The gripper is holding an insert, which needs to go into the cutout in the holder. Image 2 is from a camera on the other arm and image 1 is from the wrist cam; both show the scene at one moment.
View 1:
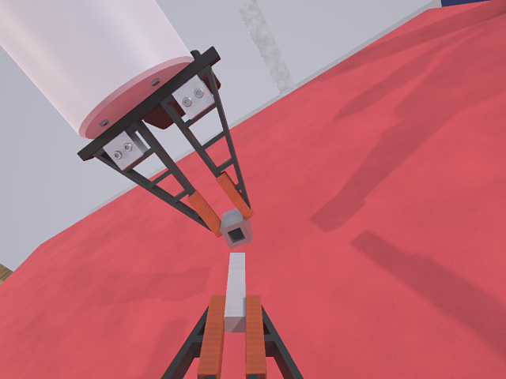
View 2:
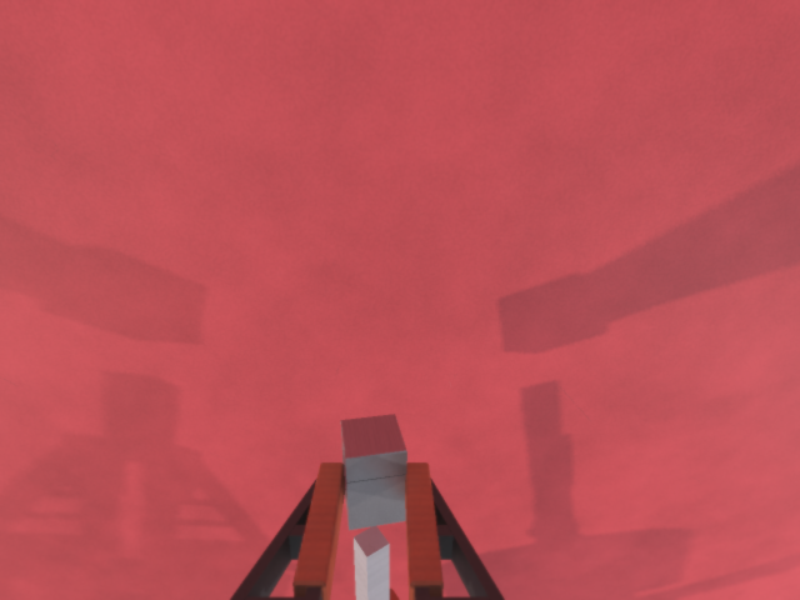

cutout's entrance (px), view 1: (236, 235)
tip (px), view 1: (237, 258)
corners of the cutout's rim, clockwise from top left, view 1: (227, 232), (239, 227), (245, 238), (232, 243)
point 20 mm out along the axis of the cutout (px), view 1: (235, 253)
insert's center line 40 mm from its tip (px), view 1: (235, 315)
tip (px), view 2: (371, 540)
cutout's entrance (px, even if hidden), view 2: (373, 502)
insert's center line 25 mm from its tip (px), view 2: (372, 593)
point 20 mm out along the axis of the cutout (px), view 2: (373, 551)
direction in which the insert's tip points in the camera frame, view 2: [0.01, -0.93, -0.37]
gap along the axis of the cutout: 19.9 mm
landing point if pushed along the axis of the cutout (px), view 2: (370, 492)
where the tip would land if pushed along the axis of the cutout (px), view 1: (238, 240)

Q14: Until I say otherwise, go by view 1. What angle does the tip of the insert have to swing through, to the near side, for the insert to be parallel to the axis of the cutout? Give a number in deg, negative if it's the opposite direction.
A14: 1

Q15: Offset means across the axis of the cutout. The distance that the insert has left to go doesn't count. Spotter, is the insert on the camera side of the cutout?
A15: No

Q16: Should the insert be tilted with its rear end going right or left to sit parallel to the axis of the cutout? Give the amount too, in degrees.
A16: 0°

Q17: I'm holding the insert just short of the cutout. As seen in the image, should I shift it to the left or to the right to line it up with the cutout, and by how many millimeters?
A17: To the left, 1.4 mm

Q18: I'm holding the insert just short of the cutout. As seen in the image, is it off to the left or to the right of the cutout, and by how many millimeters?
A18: To the right, 1.4 mm

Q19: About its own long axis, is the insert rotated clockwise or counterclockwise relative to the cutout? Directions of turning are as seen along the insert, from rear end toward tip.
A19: clockwise
